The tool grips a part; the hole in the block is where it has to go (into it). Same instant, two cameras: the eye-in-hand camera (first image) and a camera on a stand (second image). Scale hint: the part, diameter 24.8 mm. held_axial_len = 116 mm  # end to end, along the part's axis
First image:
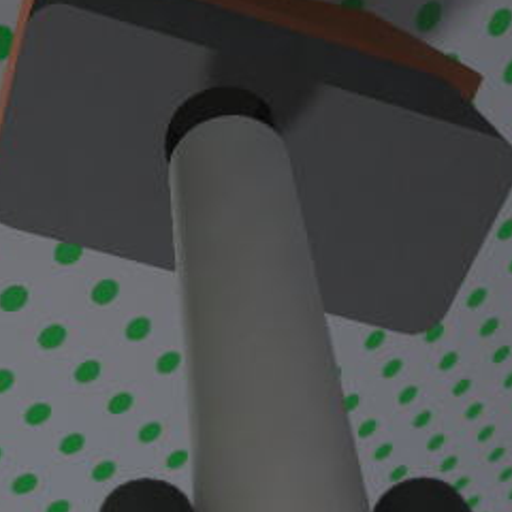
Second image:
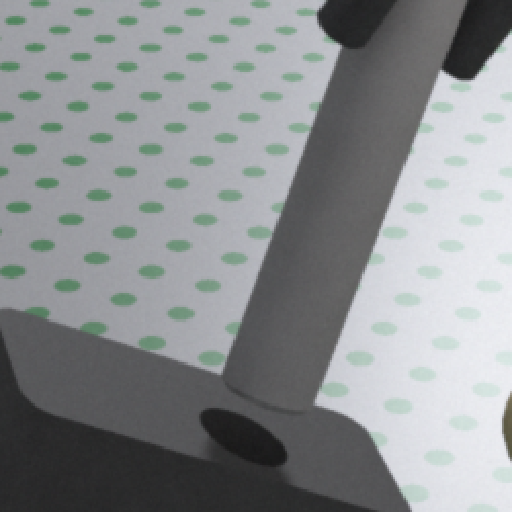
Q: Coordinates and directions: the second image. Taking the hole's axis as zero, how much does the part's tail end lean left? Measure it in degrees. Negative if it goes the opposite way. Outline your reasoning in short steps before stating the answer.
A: Tip at (264, 398)
50 mm back along its center line: (332, 214)
If it were straight, that would be at (356, 233)
The difference has a component of 29.6 px left
At about 4.05 px/mm, that's 29.6 / 4.05 = 7.3 mm
Its tail end leans asin(7.3 / 50) = 8° that way, so its tip points right
Answer: +8
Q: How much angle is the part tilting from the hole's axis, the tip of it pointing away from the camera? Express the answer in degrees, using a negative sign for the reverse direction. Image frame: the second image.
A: -8
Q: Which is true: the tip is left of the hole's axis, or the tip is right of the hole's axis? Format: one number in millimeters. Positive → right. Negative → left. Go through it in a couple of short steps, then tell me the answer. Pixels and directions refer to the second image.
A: Tip at (264, 398), hole at (243, 436)
Gap along the axis ≈ 12.1 mm
Pushed straight in, it lands at (243, 436)
Its miss has a component of 0.3 px left
Scale that way ≈ 3.91 px/mm
Offset = 0.3 / 3.91 = 0.1 mm
Answer: -0.1
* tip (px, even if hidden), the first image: (228, 163)
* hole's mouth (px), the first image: (222, 144)
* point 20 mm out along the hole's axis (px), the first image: (231, 177)
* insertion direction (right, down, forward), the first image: [-0.02, -0.52, 0.86]
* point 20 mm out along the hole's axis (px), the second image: (278, 373)
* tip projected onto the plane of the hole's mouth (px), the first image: (223, 144)
